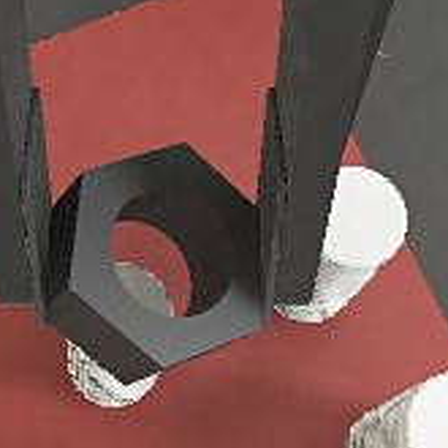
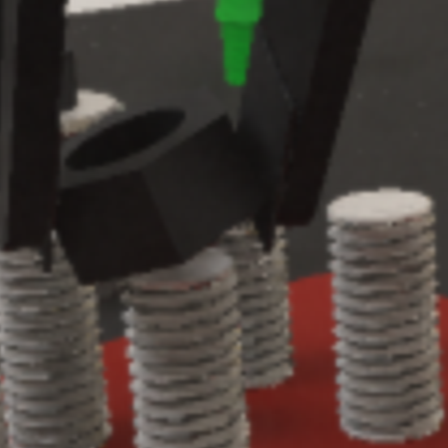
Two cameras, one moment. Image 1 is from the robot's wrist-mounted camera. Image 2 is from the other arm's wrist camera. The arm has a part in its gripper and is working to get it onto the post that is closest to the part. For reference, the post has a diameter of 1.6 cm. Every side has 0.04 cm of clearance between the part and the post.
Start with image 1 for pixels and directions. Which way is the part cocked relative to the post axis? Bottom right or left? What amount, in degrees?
Left, 18 degrees

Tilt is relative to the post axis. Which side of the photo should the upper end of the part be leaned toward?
The left.

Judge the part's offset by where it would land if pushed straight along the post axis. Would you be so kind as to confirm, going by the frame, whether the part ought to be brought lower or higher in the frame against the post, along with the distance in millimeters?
Lower, 3.3 mm

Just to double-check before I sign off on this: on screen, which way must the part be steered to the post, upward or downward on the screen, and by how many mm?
Downward, 3.3 mm

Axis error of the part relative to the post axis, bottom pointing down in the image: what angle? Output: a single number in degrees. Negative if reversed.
1

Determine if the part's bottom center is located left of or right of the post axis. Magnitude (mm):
Right, 1.9 mm

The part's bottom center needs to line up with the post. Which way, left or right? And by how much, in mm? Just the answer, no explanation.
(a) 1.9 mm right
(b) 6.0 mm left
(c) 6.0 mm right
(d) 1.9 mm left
d
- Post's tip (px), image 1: (119, 314)
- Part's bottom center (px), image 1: (134, 280)
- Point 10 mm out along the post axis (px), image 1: (121, 296)
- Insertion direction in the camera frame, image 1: [-0.06, 0.19, 0.98]
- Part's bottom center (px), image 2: (165, 229)
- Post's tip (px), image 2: (177, 264)
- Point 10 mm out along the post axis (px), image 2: (171, 192)
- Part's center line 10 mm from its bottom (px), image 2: (135, 163)
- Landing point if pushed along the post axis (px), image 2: (169, 273)
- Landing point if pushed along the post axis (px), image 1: (132, 292)

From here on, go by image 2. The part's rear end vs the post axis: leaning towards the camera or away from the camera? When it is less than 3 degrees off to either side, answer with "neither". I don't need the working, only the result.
Towards
